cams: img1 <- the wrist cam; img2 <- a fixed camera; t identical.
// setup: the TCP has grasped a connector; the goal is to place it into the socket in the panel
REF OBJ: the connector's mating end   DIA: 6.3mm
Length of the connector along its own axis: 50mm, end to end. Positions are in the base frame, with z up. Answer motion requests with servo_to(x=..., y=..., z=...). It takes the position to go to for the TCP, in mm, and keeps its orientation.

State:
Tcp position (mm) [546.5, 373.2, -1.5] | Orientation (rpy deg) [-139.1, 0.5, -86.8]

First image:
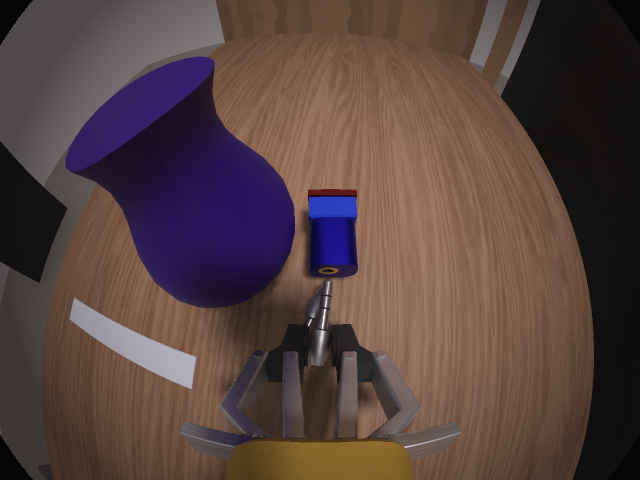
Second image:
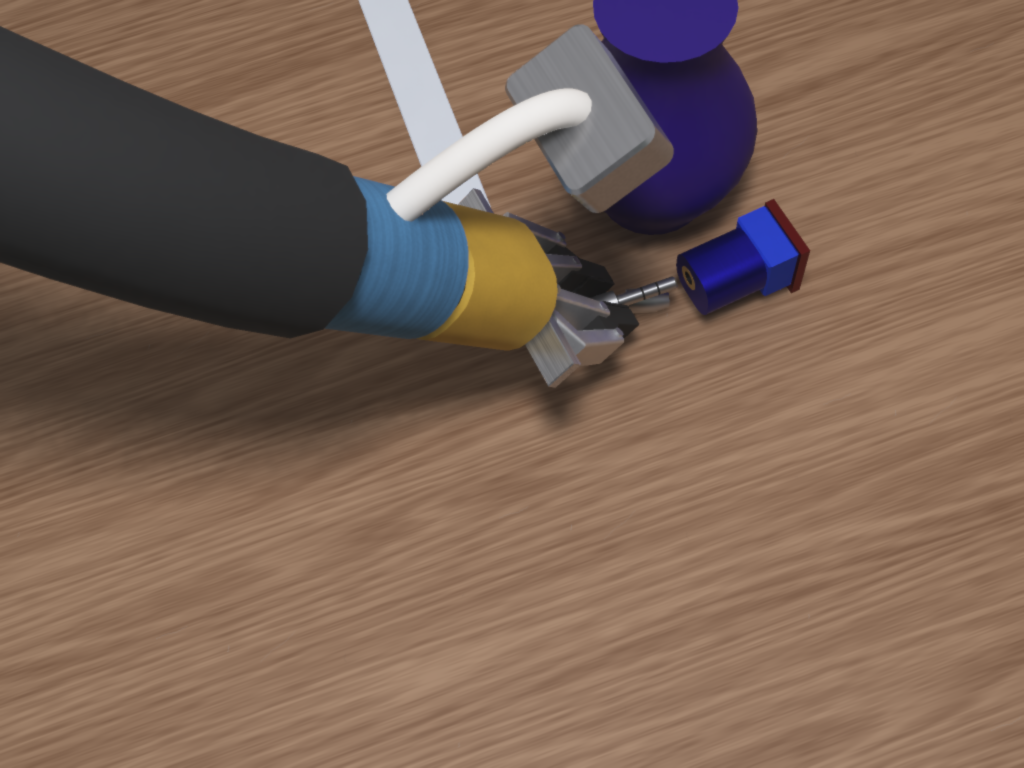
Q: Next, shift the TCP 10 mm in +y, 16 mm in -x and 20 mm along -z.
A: servo_to(x=530.5, y=383.2, z=-21.5)
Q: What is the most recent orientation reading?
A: [-139.1, 0.5, -86.8]
